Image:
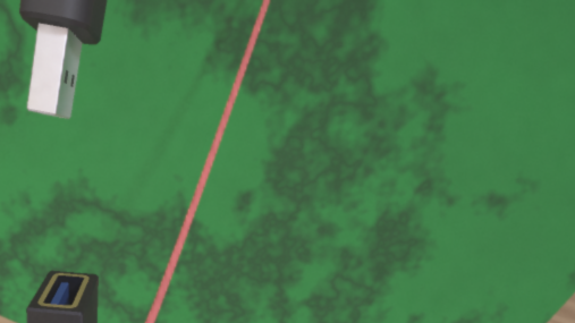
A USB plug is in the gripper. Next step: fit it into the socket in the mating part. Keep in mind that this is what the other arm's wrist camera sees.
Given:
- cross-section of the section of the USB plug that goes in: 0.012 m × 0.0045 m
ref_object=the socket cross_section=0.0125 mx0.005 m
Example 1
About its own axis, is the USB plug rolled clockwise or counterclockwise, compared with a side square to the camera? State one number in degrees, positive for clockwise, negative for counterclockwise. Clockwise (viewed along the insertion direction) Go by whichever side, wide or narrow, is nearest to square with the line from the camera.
13

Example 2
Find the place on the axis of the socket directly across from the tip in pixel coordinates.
[64, 118]

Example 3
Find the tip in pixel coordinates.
[49, 114]

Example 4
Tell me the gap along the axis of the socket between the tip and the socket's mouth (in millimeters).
29 mm

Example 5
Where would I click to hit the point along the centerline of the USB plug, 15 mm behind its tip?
[65, 10]

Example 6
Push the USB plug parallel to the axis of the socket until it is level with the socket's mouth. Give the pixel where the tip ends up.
[52, 281]

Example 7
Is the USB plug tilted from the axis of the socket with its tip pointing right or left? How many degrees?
left, 10 degrees

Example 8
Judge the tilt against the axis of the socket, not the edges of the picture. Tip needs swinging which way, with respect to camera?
Away from the camera.

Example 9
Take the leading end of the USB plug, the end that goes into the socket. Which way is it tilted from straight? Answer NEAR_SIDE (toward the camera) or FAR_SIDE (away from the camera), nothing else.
NEAR_SIDE

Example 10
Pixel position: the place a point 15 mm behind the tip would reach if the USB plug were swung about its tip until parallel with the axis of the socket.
[48, 6]

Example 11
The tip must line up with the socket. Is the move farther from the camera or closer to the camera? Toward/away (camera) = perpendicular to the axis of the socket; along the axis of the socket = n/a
closer

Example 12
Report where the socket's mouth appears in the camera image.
[64, 289]
